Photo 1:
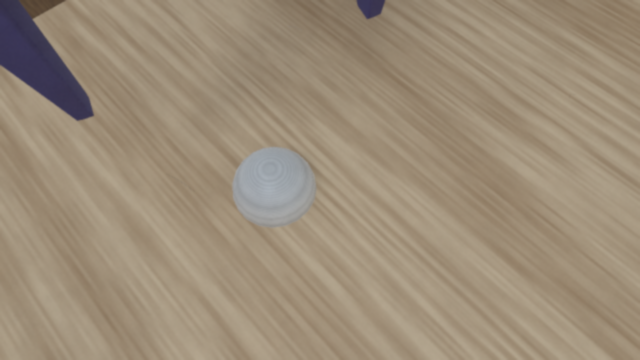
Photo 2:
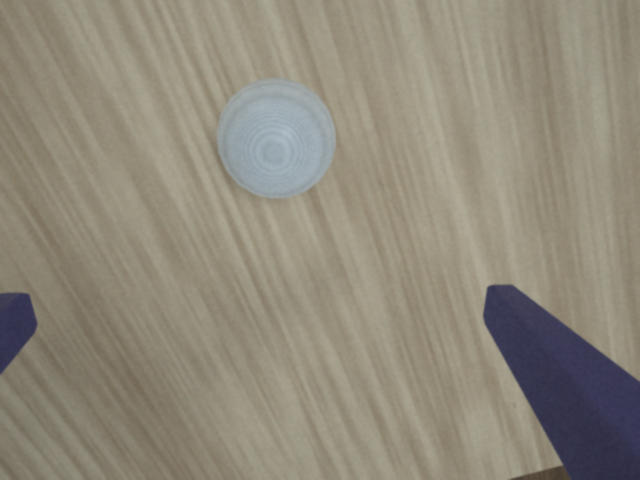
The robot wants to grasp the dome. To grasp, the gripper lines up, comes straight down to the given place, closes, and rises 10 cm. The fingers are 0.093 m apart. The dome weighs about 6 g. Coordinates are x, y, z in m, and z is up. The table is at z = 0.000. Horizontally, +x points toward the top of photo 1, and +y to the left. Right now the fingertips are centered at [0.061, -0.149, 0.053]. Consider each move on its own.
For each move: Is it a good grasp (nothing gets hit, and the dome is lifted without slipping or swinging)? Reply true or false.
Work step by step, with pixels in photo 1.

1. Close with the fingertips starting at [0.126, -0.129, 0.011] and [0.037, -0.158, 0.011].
Open fingertips: [220, 13] and [271, 179]
Their height above the table: 0.011 m
Way in: a finger hits the dome at [271, 173].
Answer: false

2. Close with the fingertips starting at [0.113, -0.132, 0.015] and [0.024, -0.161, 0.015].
Open fingertips: [222, 28] and [276, 207]
Their height above the table: 0.015 m
Way in: clear.
The fingers overlap it by 0.002 m from their tips.
They meet a corner or a slope.
That's too steep for friction to hold.
Answer: false
